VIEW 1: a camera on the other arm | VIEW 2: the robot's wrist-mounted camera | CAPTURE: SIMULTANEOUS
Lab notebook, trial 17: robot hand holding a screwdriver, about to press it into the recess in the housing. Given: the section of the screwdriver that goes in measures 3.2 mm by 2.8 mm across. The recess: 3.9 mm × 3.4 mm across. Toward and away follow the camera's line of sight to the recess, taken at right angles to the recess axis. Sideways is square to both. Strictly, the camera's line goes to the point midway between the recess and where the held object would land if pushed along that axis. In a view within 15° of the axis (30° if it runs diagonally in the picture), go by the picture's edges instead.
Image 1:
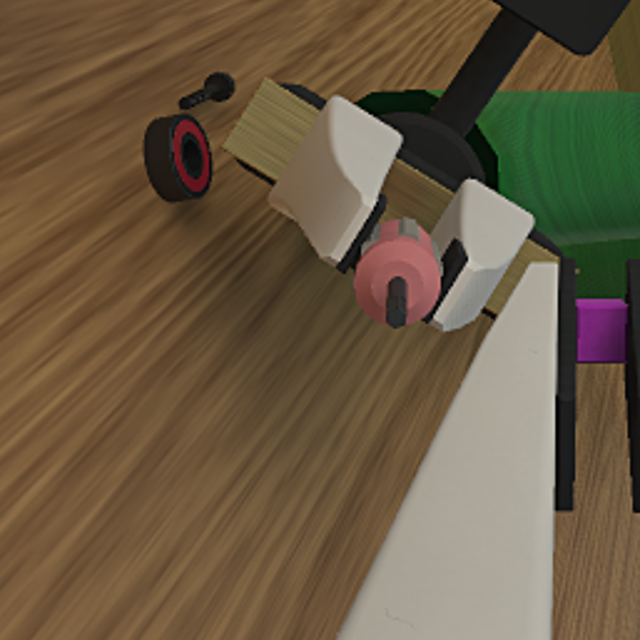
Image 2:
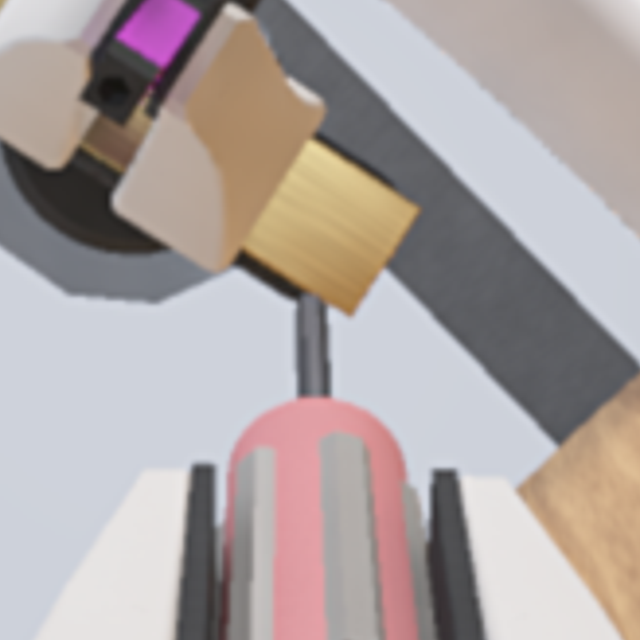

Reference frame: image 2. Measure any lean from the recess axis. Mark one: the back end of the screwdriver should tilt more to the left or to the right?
left
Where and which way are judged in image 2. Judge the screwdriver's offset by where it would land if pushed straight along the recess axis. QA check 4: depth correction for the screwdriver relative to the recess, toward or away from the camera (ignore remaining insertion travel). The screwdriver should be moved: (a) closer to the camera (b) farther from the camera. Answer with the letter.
a
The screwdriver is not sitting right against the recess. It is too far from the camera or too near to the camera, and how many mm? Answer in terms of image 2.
Too far from the camera, by 3.0 mm.
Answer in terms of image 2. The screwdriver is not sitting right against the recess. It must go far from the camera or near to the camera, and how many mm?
Near to the camera, by 3.0 mm.
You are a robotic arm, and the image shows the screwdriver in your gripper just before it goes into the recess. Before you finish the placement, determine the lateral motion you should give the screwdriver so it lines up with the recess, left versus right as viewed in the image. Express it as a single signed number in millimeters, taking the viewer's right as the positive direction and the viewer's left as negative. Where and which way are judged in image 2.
-27.8 mm
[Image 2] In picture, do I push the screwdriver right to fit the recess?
No
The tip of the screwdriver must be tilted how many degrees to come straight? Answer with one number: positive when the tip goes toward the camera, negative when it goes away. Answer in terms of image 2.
+6°
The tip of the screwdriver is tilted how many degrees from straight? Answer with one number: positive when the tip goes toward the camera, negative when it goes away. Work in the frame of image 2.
-6°
